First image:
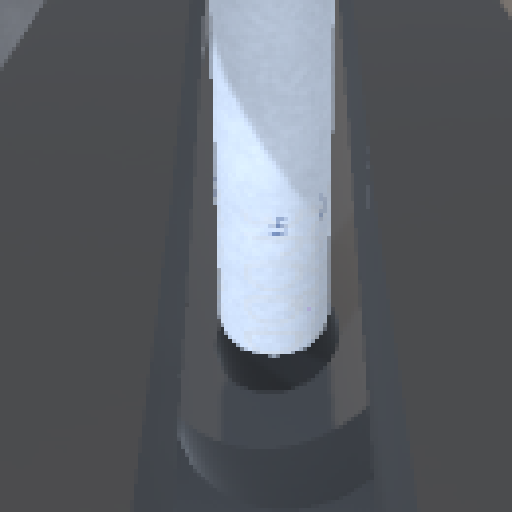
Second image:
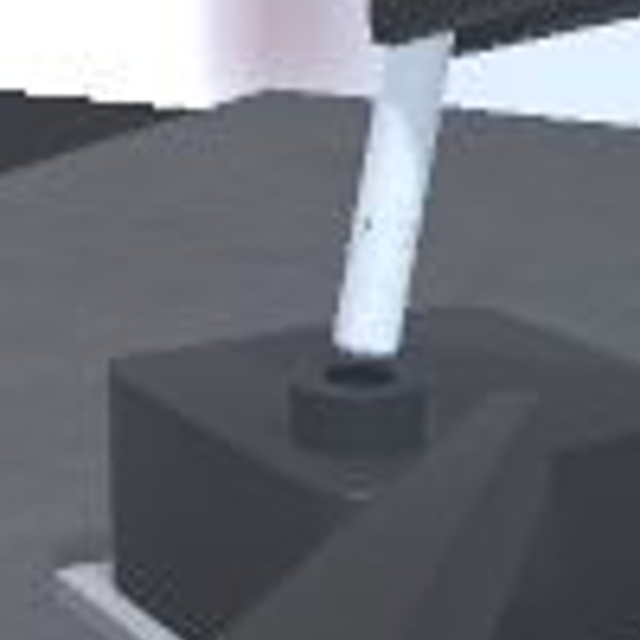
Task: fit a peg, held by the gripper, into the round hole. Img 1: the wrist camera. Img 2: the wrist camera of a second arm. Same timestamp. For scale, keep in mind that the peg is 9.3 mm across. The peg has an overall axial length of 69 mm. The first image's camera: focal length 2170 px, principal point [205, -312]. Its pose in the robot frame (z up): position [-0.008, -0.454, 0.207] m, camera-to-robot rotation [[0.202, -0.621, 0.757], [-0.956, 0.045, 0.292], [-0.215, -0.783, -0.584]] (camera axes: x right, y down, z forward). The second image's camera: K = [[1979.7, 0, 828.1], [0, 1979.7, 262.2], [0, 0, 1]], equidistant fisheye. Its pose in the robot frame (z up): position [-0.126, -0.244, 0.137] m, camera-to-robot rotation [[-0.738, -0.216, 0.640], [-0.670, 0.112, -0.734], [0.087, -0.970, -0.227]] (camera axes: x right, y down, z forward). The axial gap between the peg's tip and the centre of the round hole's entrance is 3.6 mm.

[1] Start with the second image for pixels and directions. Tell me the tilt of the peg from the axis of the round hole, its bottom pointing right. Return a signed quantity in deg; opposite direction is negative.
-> -8.1
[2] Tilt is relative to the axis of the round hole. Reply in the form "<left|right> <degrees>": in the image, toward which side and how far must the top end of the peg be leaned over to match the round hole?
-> left 8.1
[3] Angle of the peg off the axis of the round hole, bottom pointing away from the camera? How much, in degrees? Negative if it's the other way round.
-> -7.6
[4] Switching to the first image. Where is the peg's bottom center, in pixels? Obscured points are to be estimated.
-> [273, 317]
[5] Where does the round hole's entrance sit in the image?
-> [277, 337]
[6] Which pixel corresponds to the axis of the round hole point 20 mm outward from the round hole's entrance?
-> [229, 188]
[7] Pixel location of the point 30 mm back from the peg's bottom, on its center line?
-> [272, 77]
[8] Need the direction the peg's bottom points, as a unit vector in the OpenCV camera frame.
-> [0.02, 0.79, 0.61]
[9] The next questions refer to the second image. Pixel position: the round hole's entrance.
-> [359, 375]
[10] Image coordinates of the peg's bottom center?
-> [364, 352]
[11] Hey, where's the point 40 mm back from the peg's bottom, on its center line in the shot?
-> [413, 78]
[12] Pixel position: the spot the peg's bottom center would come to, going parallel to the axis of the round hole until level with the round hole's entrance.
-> [363, 375]
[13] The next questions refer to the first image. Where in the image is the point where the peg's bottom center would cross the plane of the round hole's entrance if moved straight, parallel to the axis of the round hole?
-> [281, 342]
